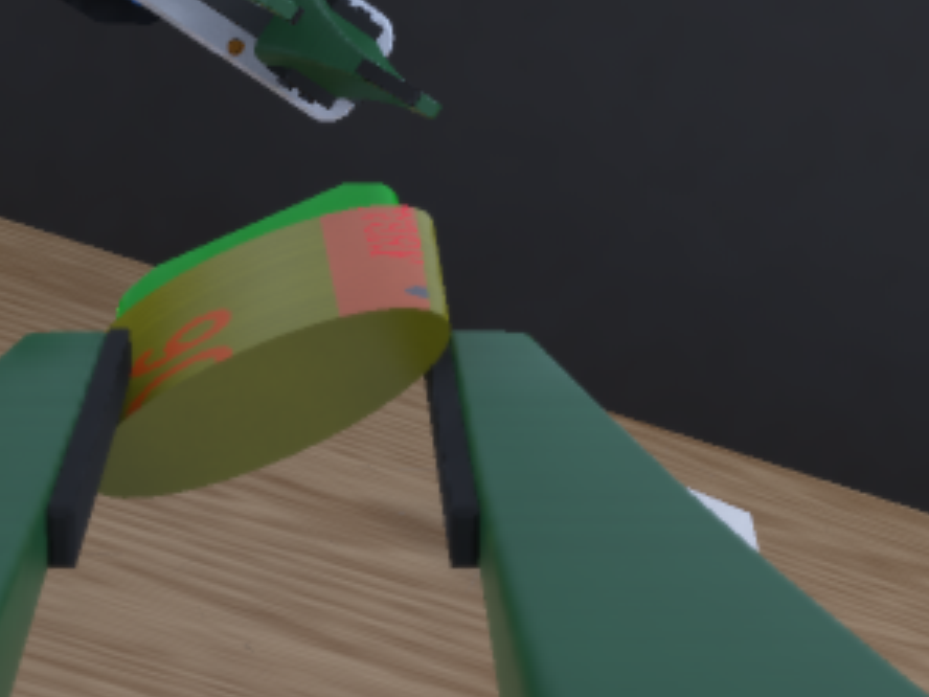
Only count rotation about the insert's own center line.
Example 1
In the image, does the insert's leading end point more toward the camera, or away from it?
away

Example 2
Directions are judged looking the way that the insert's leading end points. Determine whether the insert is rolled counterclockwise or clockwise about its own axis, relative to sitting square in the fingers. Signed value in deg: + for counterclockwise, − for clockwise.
24

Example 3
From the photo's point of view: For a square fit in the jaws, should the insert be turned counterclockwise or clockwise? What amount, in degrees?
24 degrees clockwise
